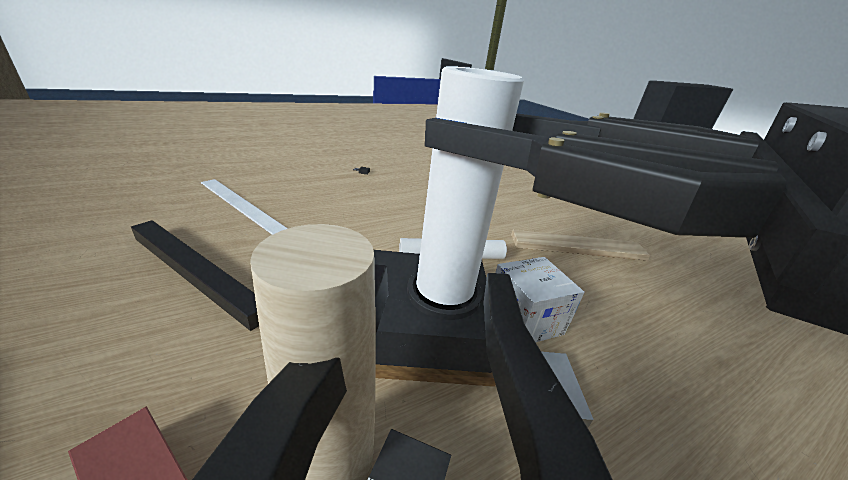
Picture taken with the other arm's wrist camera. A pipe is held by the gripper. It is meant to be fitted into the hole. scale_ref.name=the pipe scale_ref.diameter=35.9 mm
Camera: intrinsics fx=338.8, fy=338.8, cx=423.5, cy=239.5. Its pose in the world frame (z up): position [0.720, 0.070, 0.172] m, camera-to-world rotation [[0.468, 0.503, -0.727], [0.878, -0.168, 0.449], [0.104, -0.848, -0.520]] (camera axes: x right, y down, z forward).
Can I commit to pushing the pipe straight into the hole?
Yes. It's lined up and straight, so slide it straight in.
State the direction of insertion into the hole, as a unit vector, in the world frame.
[0.00, 0.00, -1.00]
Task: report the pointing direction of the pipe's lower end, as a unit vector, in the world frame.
[0.00, 0.00, -1.00]
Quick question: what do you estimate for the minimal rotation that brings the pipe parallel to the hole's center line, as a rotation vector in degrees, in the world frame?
[0, 0, 0]
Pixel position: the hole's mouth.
[445, 287]
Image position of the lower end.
[445, 284]
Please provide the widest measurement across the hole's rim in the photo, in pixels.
59 px
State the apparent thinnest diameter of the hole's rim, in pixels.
37 px
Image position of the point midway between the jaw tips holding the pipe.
[455, 125]
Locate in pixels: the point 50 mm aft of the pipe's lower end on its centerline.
[458, 212]
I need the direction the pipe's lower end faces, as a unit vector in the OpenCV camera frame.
[-0.11, 0.85, 0.52]
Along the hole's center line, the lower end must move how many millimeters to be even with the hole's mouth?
2 mm
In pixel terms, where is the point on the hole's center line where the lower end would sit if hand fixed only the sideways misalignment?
[445, 284]
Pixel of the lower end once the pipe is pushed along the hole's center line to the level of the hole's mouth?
[445, 287]
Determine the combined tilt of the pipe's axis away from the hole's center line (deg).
0.1 degrees
